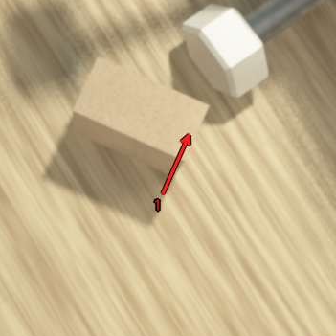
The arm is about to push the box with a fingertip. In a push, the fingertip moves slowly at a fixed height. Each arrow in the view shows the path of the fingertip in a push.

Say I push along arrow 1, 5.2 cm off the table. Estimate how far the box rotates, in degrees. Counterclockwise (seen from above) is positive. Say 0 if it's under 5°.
32
